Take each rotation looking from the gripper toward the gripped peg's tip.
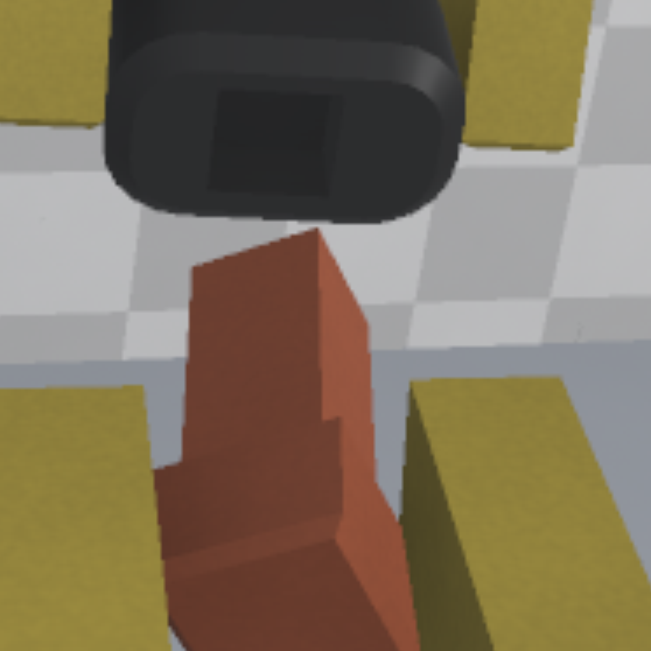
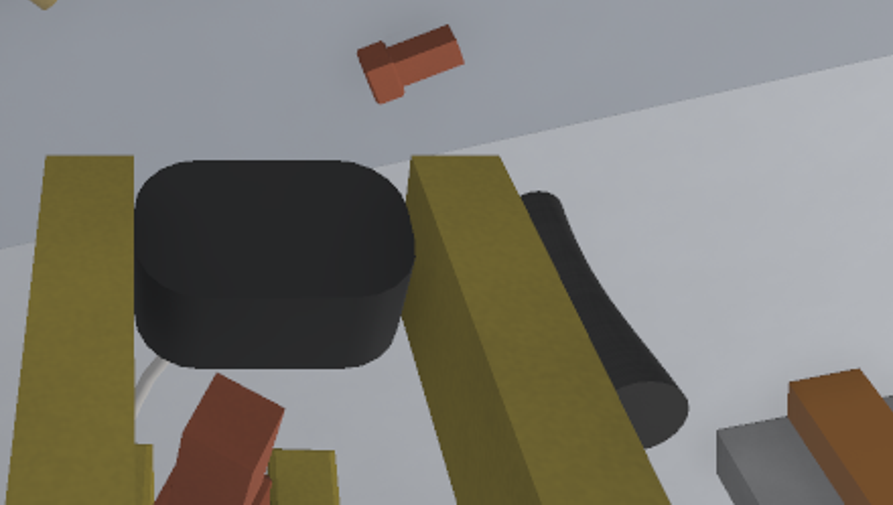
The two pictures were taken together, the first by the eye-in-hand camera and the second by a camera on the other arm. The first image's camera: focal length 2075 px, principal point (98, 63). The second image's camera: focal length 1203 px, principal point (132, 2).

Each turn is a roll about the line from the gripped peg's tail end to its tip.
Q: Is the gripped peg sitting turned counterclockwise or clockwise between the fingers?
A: counterclockwise
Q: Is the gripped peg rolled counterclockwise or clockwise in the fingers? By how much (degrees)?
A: counterclockwise, 26 degrees
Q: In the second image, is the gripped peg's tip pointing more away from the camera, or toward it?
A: toward
